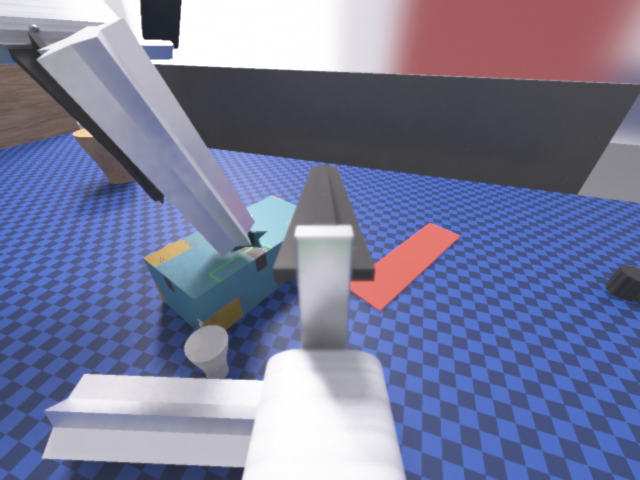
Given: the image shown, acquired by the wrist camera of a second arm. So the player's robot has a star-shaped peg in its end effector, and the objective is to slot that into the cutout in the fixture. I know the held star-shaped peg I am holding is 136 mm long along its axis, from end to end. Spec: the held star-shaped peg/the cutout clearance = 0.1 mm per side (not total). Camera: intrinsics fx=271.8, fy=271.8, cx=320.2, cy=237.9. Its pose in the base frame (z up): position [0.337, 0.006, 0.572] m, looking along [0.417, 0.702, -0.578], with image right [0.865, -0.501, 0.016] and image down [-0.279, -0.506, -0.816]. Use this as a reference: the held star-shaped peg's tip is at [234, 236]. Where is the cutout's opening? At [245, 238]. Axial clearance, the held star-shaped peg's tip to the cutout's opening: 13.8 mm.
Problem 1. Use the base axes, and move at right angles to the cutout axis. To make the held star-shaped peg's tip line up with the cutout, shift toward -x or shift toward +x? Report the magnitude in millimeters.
+x, 11 mm

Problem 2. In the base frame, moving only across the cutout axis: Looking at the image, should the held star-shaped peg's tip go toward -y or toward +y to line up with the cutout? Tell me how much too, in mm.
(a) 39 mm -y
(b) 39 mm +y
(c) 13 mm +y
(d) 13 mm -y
c

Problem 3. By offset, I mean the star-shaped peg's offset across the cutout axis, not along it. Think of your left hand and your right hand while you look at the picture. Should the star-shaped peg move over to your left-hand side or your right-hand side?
It should move over to the right-hand side.

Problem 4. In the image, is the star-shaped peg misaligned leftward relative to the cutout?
Yes

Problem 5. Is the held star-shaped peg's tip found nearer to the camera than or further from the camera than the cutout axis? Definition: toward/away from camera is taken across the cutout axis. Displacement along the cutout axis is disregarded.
Nearer

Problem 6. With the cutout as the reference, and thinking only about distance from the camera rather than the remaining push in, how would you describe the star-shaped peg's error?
Closer to the camera than the target

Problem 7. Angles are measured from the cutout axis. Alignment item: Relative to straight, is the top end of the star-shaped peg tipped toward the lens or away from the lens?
The top end is tipped 12° toward the lens.

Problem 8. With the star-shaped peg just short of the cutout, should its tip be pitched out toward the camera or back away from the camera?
Out toward the camera

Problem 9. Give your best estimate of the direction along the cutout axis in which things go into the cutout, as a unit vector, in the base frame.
[0.00, 0.00, -1.00]

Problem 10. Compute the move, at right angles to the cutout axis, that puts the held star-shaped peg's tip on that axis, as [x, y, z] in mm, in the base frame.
[10.8, 12.8, 0.0]

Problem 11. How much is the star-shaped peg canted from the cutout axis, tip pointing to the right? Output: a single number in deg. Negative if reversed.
19

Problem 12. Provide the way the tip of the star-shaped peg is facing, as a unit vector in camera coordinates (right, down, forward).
[0.22, 0.59, 0.78]

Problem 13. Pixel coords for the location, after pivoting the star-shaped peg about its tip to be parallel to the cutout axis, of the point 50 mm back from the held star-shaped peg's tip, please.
[222, 176]

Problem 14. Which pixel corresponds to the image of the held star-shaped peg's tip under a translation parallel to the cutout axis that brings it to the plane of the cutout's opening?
[237, 250]

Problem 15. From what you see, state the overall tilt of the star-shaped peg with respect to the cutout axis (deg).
22°
